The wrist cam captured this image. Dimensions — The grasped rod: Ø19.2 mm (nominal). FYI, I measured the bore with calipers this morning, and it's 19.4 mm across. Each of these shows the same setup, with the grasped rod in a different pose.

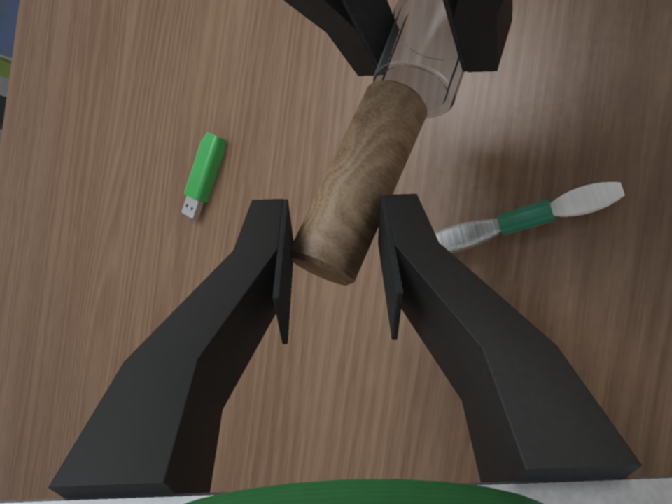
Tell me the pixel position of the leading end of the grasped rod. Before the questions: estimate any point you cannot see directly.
x=397, y=100
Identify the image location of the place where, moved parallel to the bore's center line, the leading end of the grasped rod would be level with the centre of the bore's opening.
x=400, y=91

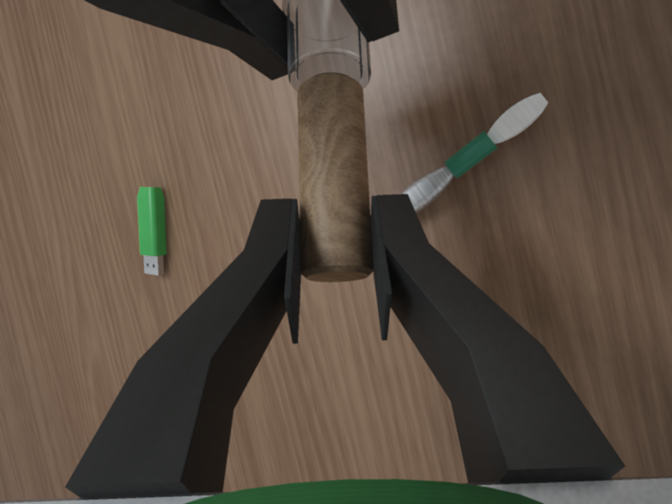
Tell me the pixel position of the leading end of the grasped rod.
x=330, y=90
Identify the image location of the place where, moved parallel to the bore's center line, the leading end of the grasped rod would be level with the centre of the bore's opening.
x=329, y=78

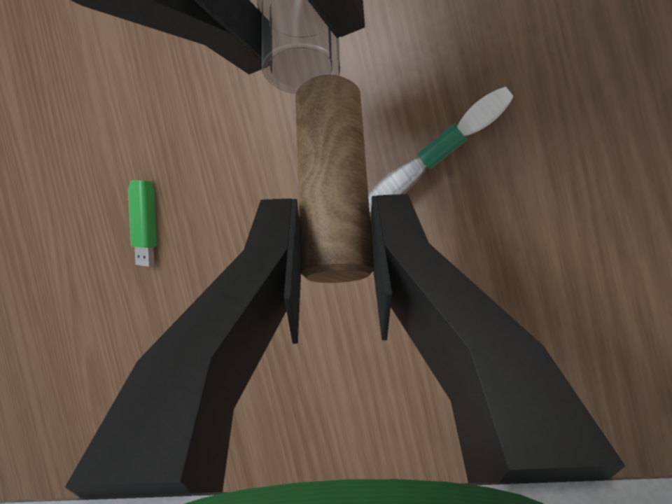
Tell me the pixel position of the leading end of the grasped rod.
x=327, y=93
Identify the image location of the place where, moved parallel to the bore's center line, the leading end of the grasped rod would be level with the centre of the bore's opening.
x=326, y=60
